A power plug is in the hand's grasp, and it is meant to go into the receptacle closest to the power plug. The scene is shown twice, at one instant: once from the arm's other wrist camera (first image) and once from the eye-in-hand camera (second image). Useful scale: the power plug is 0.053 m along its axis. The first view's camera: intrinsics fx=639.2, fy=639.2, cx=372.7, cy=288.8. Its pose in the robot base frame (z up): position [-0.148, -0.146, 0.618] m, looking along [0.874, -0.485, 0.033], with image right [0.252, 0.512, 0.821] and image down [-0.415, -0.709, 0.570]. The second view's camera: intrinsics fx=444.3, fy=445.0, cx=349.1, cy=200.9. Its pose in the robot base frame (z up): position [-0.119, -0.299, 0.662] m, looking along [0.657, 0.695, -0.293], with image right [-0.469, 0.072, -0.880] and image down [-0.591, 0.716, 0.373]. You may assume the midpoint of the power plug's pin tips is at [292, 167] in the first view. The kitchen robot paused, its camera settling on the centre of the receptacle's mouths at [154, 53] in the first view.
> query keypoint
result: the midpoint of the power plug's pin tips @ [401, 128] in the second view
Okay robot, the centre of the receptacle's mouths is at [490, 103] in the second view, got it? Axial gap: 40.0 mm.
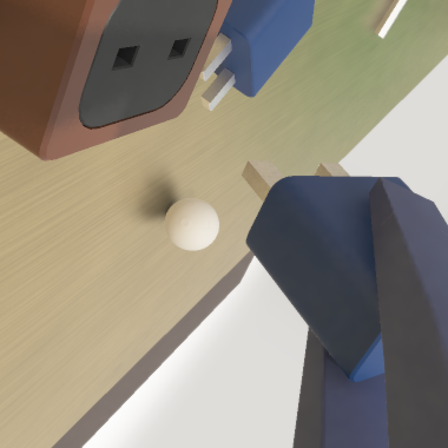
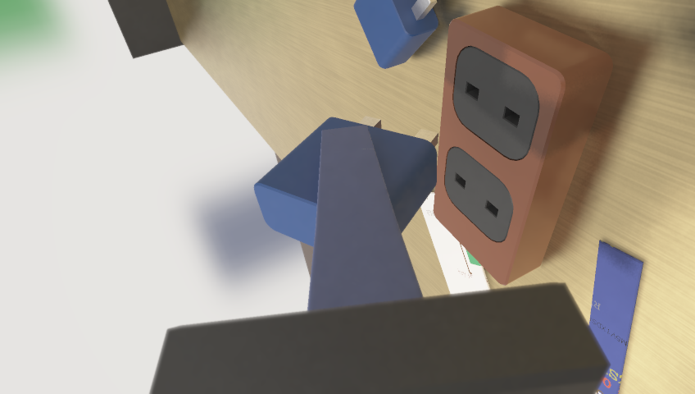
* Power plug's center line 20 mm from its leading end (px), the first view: [340, 223]
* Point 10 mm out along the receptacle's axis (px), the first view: [190, 78]
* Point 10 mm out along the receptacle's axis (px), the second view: [469, 111]
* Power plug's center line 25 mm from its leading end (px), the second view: [364, 168]
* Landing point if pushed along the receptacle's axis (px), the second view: [491, 93]
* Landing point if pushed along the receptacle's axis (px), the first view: [149, 68]

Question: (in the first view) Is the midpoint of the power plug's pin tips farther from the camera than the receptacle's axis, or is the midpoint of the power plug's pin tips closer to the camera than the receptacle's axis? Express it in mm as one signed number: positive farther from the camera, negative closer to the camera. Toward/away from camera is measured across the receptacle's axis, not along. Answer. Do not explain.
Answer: 2.2

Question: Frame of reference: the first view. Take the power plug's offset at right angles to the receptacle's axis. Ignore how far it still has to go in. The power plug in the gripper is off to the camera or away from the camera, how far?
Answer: Away from the camera, 2.2 mm.

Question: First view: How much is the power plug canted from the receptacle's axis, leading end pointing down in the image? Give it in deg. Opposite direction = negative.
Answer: -11.4

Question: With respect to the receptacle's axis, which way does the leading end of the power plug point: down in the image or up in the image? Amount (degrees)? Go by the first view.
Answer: 11.4° up

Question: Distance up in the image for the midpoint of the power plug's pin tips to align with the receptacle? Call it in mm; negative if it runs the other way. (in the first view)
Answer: 3.5

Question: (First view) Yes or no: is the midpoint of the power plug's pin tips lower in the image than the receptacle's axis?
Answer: Yes

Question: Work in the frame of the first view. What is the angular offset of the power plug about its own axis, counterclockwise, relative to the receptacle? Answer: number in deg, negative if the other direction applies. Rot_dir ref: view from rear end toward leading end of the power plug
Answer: 3.4

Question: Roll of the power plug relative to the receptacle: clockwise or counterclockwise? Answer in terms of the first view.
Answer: Counterclockwise

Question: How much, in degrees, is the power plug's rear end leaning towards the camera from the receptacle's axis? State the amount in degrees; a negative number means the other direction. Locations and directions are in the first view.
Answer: 27.3

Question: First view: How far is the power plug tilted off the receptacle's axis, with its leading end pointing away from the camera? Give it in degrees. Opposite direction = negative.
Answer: 27.3

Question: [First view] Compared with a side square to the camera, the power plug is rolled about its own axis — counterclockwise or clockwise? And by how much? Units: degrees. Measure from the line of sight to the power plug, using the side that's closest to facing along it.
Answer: 33.6° counterclockwise

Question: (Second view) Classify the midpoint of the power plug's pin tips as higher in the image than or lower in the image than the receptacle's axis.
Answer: Higher
